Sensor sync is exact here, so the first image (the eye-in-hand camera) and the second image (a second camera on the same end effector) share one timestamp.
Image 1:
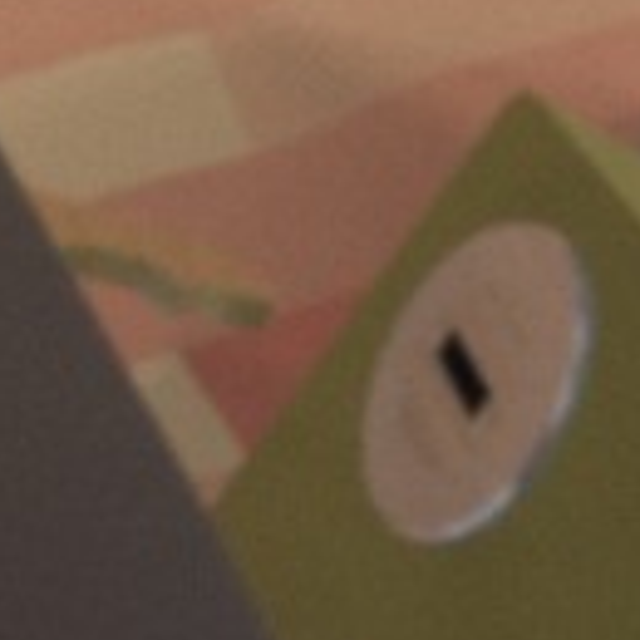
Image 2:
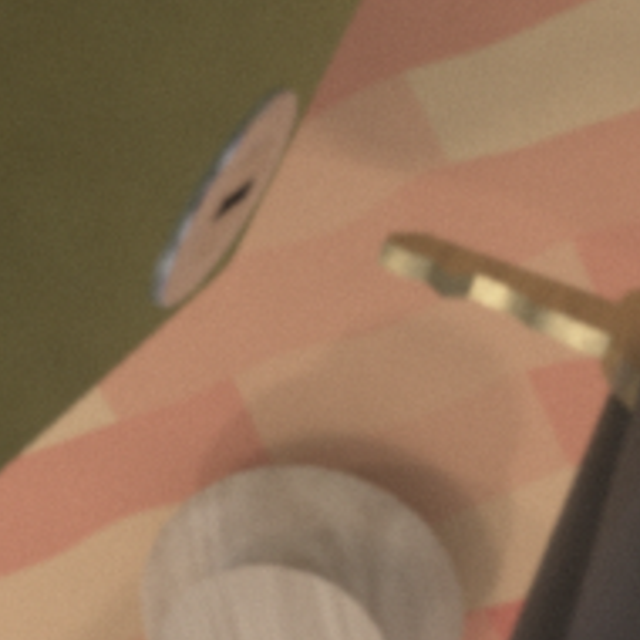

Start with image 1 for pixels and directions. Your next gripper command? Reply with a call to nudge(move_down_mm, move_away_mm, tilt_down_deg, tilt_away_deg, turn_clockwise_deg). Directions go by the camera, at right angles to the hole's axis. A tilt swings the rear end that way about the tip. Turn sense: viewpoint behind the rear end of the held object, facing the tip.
nudge(-2.6, -1.0, -9, -1, 1)
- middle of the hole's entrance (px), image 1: [463, 373]
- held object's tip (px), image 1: [264, 307]
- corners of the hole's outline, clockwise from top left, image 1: [455, 325], [494, 394], [471, 424], [433, 353]
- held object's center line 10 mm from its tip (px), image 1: [139, 266]
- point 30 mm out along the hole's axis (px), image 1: [116, 188]
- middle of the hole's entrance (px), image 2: [234, 199]
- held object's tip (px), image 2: [384, 247]
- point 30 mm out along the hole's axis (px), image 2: [496, 334]
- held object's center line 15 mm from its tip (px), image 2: [521, 297]
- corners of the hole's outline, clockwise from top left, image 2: [222, 200], [256, 174], [245, 197], [210, 225]
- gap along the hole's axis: 16 mm
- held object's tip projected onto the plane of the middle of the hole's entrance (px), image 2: [245, 176]
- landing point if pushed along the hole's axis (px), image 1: [441, 401]
